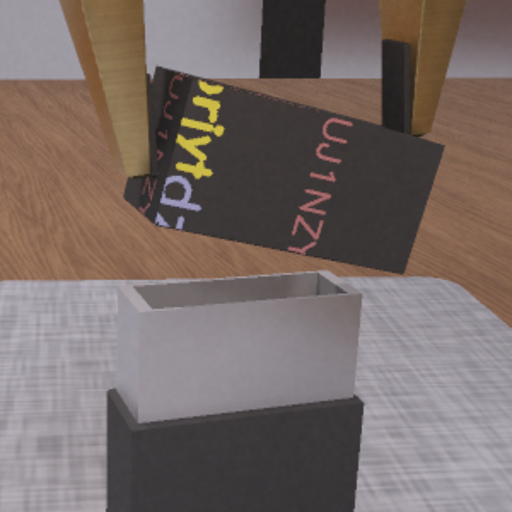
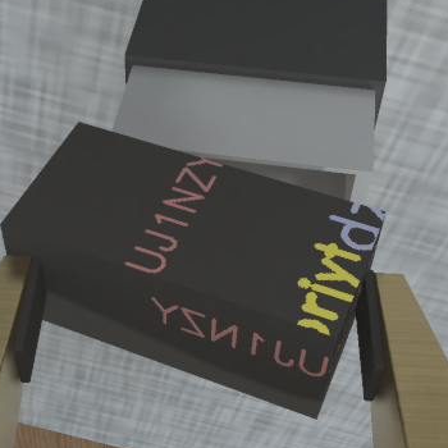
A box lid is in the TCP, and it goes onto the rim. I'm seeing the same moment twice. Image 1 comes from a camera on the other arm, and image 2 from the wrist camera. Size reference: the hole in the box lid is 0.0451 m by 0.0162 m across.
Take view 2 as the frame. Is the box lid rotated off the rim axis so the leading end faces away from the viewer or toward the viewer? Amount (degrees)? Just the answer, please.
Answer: Toward, 1 degree
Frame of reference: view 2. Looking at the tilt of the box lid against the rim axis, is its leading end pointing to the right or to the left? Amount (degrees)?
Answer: Right, 14 degrees
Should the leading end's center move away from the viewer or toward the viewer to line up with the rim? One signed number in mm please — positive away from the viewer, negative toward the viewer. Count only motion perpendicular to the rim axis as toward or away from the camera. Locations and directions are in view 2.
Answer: 7
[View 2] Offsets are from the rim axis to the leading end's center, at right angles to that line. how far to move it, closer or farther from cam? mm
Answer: farther, 7 mm
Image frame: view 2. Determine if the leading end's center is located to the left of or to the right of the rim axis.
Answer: Left
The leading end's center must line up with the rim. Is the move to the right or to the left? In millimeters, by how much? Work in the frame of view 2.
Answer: Right, 2 mm
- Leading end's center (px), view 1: [263, 237]
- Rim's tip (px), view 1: [240, 289]
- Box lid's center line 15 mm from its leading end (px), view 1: [286, 156]
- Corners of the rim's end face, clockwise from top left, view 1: [117, 285], [327, 270], [362, 293], [139, 312]
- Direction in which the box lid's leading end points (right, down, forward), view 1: [-0.26, 0.94, 0.22]
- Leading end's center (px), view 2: [222, 210]
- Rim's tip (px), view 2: [235, 190]
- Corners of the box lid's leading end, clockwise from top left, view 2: [79, 120], [386, 210], [362, 298], [88, 209]
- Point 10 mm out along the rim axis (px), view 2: [228, 232]
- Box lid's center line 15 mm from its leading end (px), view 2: [185, 277]
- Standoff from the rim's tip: 12 mm
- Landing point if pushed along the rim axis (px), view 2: [231, 157]
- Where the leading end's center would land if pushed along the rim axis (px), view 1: [260, 301]
